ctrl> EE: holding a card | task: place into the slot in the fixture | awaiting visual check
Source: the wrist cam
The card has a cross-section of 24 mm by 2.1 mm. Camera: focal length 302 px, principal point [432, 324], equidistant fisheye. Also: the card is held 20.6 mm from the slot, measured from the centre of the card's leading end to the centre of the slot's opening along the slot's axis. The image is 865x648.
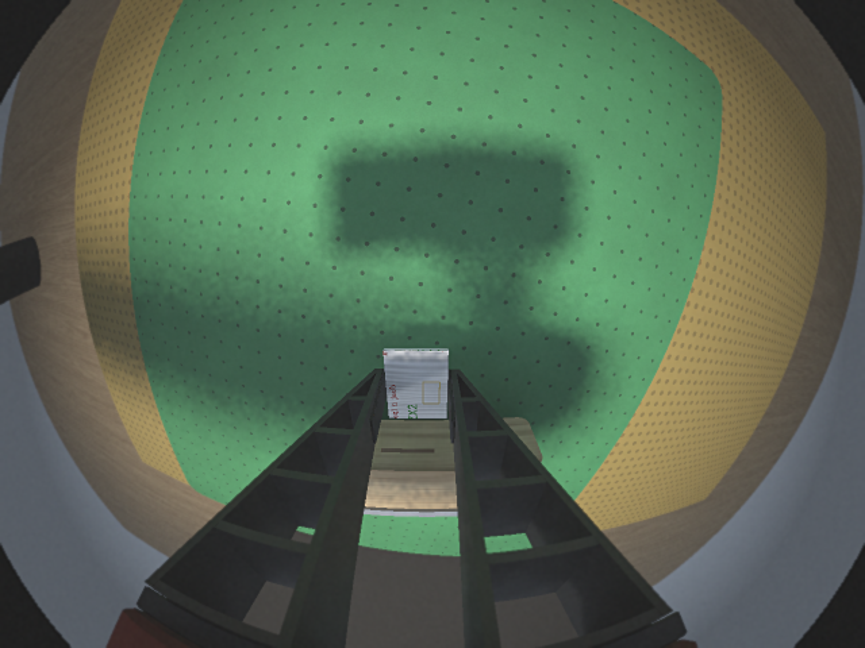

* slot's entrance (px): [407, 450]
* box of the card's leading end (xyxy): [389, 415, 446, 418]
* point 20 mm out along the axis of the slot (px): [405, 418]
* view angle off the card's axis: 51 degrees
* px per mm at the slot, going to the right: 2.2
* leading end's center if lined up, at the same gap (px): [405, 416]
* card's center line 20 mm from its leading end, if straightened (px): [416, 377]
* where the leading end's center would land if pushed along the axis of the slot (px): [419, 450]

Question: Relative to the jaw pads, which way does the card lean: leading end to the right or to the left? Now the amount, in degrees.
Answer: 0 degrees

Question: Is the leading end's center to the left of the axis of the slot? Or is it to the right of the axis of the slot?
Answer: right
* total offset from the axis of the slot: 5.3 mm
